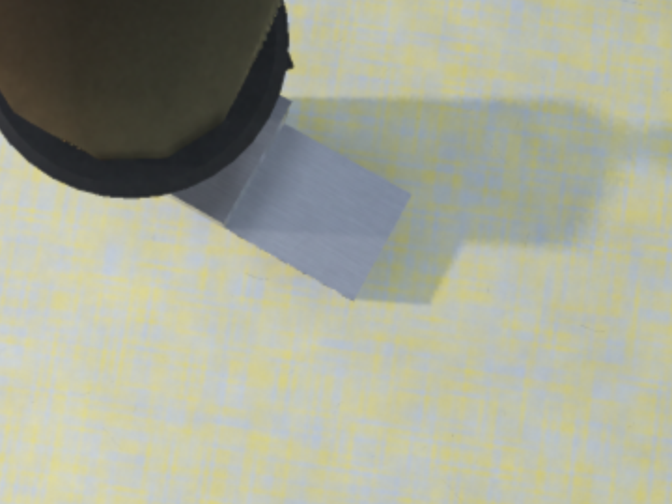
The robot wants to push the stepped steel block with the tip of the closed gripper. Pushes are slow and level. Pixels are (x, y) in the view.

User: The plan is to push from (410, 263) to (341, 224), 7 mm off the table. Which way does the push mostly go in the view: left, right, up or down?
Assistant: left

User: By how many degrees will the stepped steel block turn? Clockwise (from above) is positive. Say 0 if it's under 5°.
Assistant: 0
